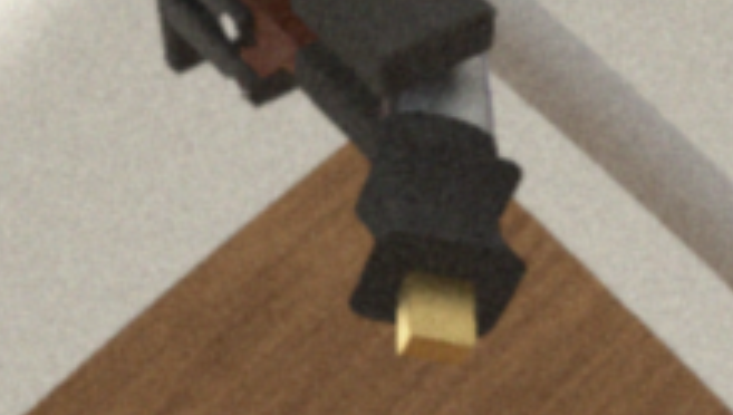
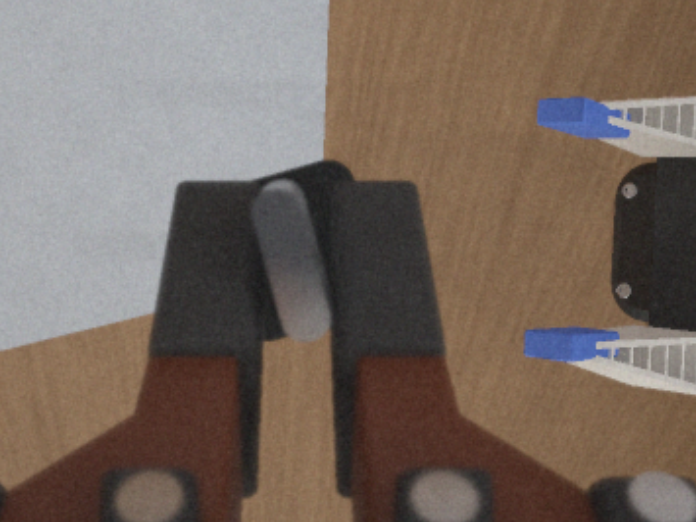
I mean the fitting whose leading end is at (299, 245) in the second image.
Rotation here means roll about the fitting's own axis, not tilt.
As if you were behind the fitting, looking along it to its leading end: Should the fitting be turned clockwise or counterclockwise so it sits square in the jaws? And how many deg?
clockwise, 16°
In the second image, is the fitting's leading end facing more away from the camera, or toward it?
away
